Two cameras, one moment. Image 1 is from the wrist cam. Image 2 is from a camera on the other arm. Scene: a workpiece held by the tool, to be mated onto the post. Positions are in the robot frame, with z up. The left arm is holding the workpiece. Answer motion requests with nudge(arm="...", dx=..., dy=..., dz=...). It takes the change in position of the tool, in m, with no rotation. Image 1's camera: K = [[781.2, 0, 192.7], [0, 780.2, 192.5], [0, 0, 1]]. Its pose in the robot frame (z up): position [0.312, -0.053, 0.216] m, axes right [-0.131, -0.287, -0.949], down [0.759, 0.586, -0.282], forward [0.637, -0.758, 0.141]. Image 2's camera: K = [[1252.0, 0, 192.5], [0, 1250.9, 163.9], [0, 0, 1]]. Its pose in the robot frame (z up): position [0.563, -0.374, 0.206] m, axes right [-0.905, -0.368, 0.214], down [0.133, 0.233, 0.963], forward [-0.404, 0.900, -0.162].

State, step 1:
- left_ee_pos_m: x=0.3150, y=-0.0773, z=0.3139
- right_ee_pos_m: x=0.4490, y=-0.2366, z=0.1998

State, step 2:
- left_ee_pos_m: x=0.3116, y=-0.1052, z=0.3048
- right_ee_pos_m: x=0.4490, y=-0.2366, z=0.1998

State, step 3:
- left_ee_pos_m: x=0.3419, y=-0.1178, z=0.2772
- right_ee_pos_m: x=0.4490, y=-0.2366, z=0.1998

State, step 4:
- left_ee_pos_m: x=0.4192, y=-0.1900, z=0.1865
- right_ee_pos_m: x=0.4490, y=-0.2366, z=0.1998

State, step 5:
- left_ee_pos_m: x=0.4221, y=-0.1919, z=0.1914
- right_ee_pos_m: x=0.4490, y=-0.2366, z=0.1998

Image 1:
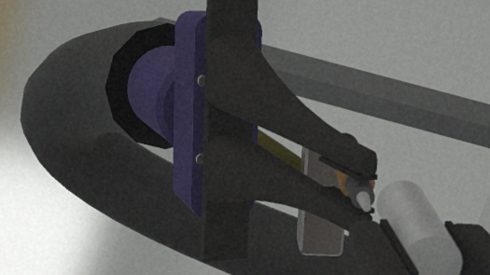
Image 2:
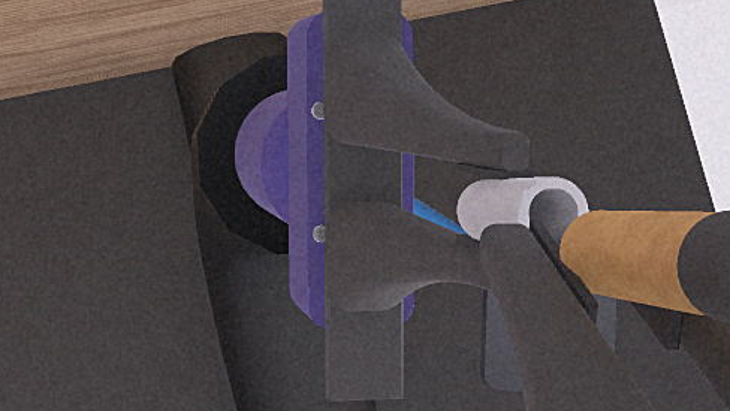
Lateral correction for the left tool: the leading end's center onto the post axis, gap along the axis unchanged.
nudge(arm="left", dx=0.0091, dy=0.0040, dz=0.0025)

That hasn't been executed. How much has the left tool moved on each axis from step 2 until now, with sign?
x=0.1105, y=-0.0867, z=-0.1134
